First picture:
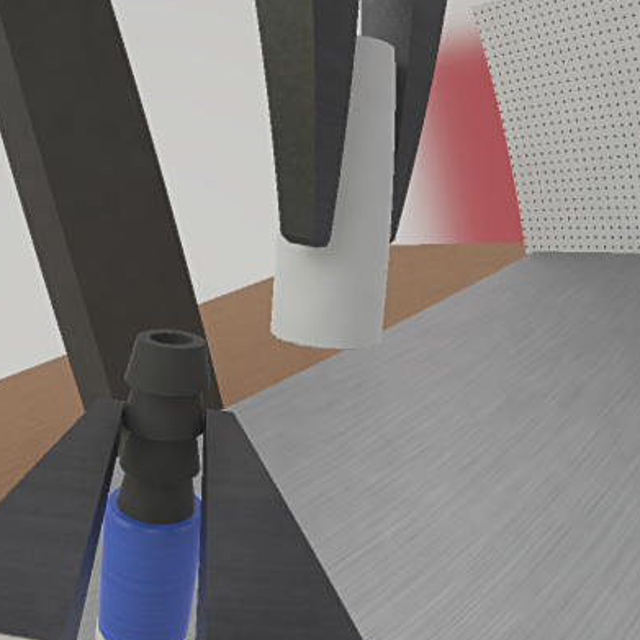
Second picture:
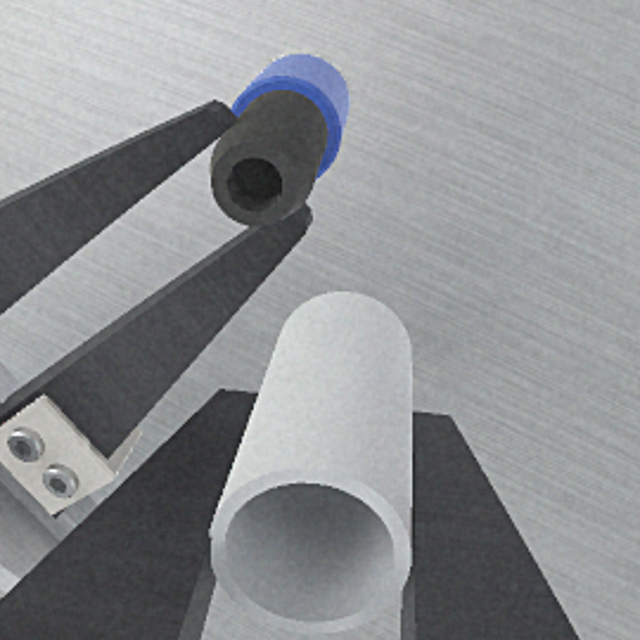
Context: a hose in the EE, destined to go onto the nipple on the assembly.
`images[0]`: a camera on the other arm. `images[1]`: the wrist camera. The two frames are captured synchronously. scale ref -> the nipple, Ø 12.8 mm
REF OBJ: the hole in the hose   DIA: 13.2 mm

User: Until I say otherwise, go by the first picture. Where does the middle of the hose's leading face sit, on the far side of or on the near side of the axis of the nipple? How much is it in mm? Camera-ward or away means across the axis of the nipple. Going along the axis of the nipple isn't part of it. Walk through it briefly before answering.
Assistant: The first picture: leading end at (325, 336), nipple at (171, 338)
The second picture: leading end at (344, 354), nipple at (254, 184)
Let g be the gap along the axis, d the offset away from the first picture's camera, and s the offset to the right in the first picture
s ≈ 21.9 mm
In the first picture it looks 2.2 mm out along the axis: 0.97 g + 0.26 d - 0.03 s = 2.2
In the second picture it looks 12.0 mm out along the axis: 0.3 g - 0.83 d + 0.47 s = 12.0
Solving: g = 3.2 mm, d = -0.9 mm
Answer: 0.9 mm to the near side

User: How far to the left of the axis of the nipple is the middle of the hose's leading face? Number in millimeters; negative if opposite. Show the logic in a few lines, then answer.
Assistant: Leading end at (325, 336), nipple at (171, 338)
Gap along the axis ≈ 3.3 mm
Pushed straight on, it lands at (322, 359)
Its miss has a component of 152.8 px right
Scale that way ≈ 6.99 px/mm
Offset = 152.8 / 6.99 = 21.9 mm
Answer: -21.9

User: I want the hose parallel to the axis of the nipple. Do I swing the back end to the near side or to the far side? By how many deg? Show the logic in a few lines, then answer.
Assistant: If it were straight, the hose would be seen about 77° from end-on
It's seen about 78° from end-on
Its back end leans 78 - 77 = 1° to the far side, so its leading end points to the near side
Answer: 1 deg to the near side

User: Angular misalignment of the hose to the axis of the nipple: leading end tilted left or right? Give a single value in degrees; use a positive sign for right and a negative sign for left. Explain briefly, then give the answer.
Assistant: Leading end at (325, 336)
10 mm back along its center line: (331, 265)
If it were straight, that would be at (335, 266)
The difference has a component of 3.9 px left
At about 7.16 px/mm, that's 3.9 / 7.16 = 0.5 mm
Its back end leans asin(0.5 / 10) = 3° that way, so its leading end points right
Answer: 3

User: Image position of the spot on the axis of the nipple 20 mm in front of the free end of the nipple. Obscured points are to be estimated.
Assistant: (182, 199)

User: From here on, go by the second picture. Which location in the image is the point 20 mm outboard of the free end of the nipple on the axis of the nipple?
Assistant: (222, 242)

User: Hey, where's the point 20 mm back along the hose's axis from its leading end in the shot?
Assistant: (330, 434)

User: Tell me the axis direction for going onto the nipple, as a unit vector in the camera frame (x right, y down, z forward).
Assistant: [0.15, -0.41, 0.90]

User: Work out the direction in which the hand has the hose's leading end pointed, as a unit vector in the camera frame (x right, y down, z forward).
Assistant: [0.16, -0.36, 0.92]

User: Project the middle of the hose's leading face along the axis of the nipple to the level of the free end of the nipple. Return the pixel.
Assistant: (345, 342)

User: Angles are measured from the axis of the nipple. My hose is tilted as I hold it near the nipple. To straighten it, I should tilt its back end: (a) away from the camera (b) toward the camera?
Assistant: a

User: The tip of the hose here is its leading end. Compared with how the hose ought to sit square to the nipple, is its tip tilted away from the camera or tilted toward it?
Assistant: Away from the camera
